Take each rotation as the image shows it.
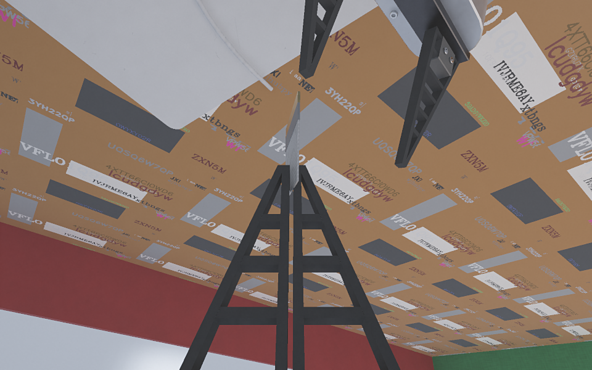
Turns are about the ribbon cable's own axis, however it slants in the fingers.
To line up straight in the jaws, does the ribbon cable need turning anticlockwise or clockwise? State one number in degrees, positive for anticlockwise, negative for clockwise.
9
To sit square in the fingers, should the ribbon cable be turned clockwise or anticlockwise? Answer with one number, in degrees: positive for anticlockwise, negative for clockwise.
9
